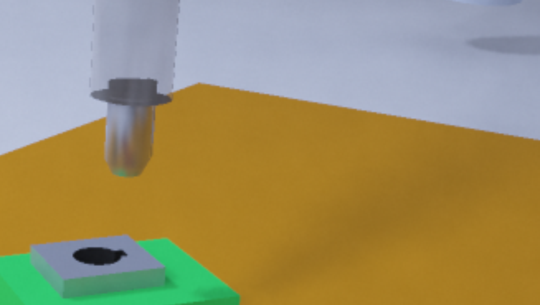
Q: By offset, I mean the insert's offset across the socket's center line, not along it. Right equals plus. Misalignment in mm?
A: 5.5 mm

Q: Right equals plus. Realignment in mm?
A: -5.5 mm

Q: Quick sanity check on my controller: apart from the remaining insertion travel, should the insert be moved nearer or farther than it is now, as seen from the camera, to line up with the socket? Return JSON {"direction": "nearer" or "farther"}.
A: {"direction": "farther"}
